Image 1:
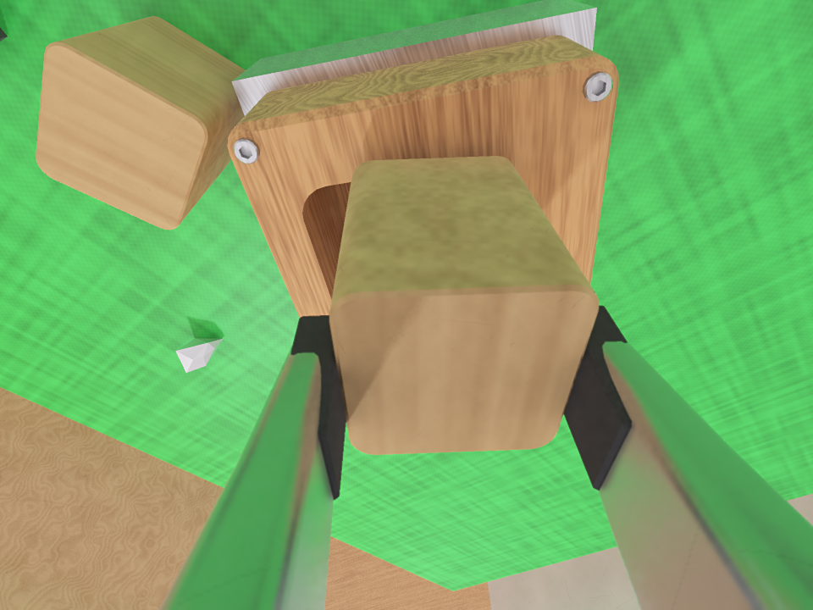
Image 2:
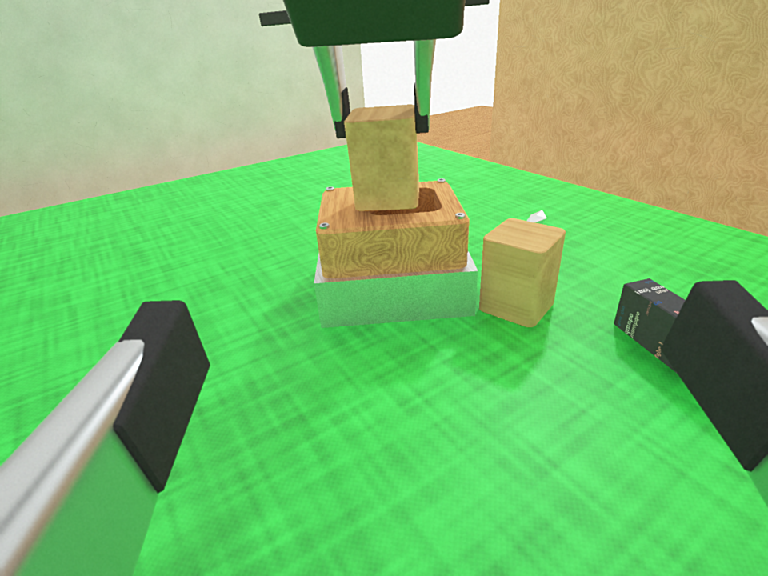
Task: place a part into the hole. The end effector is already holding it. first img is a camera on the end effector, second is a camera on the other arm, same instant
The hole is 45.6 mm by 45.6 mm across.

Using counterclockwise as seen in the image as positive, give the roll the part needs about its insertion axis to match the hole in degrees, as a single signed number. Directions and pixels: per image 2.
8.3
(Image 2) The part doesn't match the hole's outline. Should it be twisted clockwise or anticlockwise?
anticlockwise
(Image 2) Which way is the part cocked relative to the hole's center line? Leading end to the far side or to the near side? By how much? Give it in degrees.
1.3° to the far side
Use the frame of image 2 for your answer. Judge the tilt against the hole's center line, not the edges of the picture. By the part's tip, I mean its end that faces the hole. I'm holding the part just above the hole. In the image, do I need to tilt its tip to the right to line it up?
No
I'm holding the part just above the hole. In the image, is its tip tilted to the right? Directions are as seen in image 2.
Yes
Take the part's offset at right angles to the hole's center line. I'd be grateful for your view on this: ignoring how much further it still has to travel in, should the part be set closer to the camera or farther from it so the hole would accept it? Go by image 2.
farther
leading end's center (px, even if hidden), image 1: x=431, y=231
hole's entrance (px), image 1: x=398, y=254
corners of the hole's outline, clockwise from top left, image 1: x=293, y=191, x=476, y=160, x=485, y=305, x=340, y=324
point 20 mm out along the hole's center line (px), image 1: x=398, y=299
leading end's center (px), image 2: x=388, y=198
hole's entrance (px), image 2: x=403, y=200
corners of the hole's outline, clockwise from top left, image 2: x=367, y=191, x=433, y=186, x=444, y=210, x=369, y=216
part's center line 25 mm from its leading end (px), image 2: x=385, y=158
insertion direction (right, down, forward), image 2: [0.06, 0.86, 0.52]
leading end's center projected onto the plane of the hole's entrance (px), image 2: x=388, y=206
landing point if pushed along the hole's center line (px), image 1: x=430, y=222
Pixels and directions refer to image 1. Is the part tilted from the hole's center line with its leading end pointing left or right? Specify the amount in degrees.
1.5° left
